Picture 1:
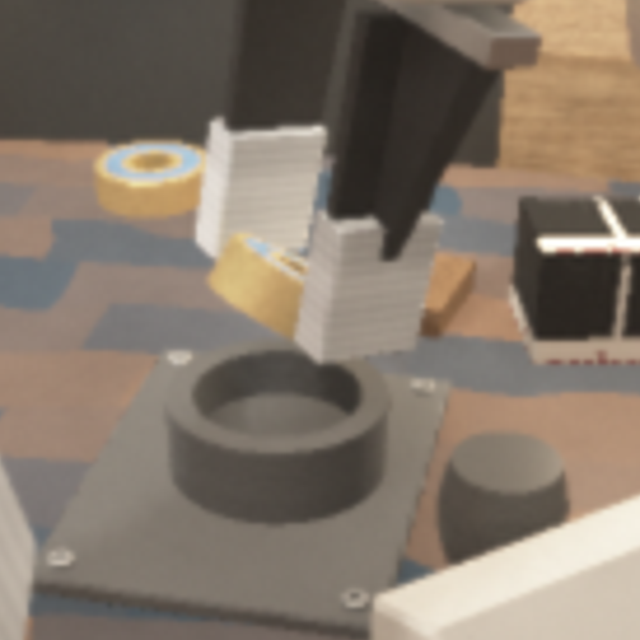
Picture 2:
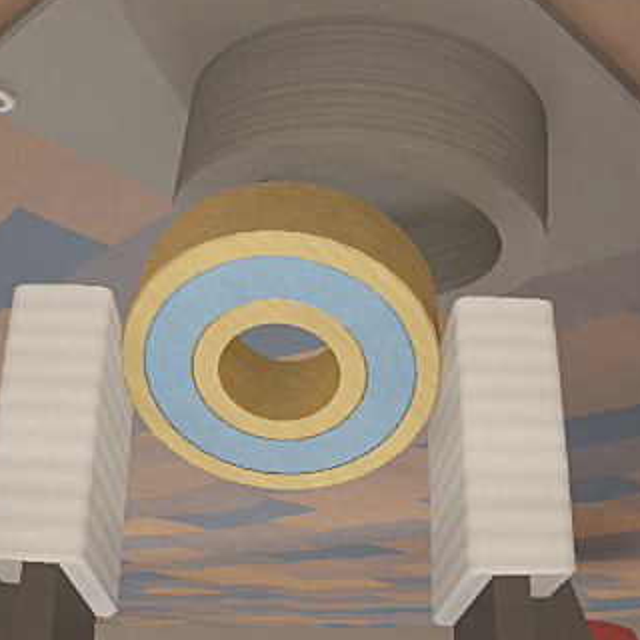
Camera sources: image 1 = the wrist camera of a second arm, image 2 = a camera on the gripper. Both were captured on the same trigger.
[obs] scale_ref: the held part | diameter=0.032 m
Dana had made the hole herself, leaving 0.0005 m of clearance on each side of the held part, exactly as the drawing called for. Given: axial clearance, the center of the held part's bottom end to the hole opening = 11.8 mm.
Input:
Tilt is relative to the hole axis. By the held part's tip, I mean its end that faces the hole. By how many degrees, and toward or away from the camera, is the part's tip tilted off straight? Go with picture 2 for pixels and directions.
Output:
33 degrees, away from the camera.
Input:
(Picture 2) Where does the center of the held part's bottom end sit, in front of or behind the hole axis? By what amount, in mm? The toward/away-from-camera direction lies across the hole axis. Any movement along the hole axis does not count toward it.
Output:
In front, 5 mm
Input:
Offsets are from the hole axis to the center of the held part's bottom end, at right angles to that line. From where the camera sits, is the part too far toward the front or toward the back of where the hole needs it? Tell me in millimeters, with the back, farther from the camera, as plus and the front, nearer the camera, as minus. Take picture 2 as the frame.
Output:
-5 mm
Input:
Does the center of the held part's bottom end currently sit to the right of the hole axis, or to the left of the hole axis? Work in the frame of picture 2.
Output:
Left
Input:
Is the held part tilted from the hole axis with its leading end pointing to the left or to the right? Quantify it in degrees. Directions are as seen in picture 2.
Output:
0°
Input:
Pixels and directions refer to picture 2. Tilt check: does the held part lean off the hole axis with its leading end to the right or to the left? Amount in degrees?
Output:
0°
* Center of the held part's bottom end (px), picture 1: (280, 318)
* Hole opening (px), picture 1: (277, 392)
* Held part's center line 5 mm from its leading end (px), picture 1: (293, 295)
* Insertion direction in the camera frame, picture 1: [-0.04, 0.79, 0.61]
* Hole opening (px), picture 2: (357, 242)
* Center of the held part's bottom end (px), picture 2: (287, 315)
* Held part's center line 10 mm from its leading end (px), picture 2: (279, 372)
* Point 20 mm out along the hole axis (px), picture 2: (341, 407)
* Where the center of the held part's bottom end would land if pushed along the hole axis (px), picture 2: (298, 217)
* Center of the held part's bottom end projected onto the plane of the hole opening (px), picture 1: (280, 370)
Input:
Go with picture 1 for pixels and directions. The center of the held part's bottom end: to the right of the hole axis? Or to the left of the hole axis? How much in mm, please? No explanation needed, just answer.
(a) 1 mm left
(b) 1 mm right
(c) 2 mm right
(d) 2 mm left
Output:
b
